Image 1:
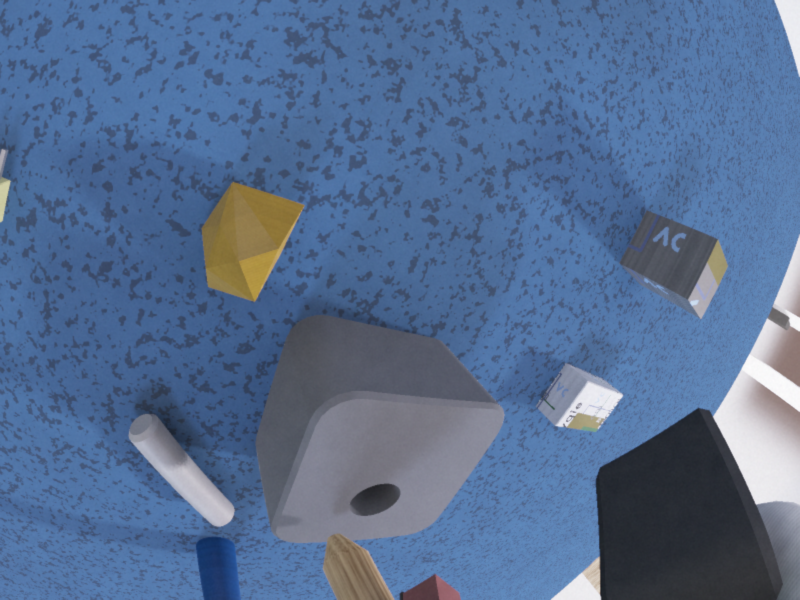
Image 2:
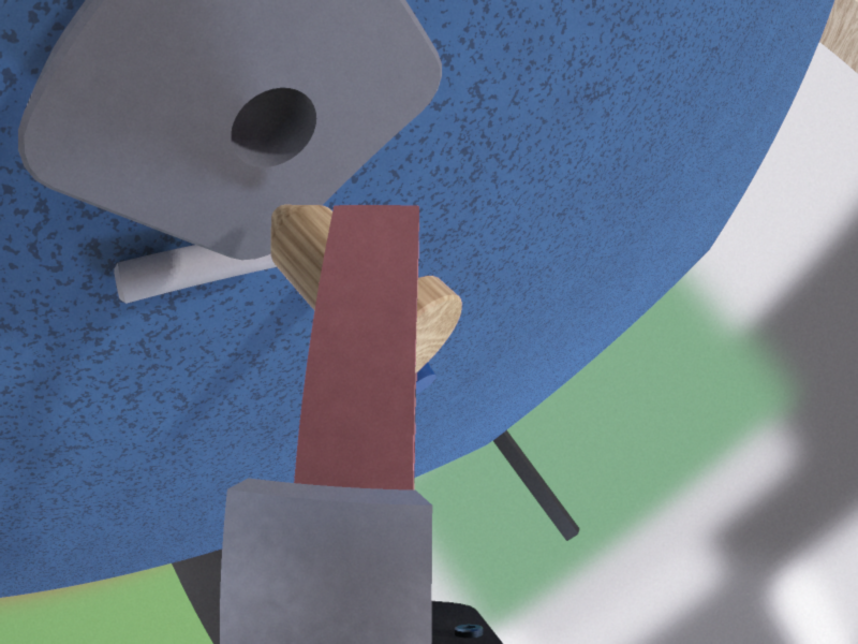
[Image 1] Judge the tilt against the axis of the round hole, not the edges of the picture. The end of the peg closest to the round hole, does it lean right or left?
It leans left.

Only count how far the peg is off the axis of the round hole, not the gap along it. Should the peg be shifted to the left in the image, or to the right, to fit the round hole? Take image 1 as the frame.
It should be shifted to the right.

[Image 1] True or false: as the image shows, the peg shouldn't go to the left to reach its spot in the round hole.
True

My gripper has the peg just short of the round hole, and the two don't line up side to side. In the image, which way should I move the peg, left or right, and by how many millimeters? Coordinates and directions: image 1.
Right, 16 mm

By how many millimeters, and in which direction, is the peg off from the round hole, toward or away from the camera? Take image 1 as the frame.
4 mm away from the camera

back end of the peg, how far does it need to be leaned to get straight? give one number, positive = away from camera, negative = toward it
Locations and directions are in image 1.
-9°

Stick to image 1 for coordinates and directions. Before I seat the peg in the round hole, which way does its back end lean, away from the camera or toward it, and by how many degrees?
Away from the camera, by 9 degrees.
